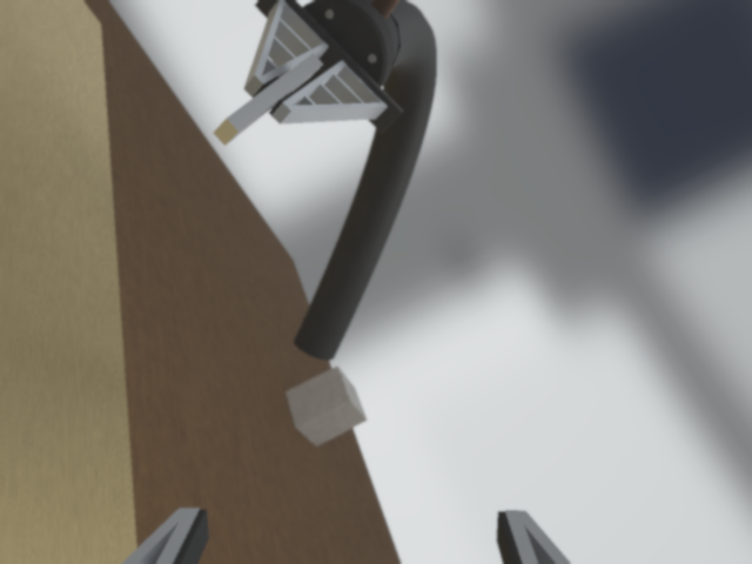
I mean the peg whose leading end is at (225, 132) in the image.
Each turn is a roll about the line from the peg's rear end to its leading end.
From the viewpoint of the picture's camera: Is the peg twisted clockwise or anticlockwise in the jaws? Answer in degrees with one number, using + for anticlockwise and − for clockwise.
-5
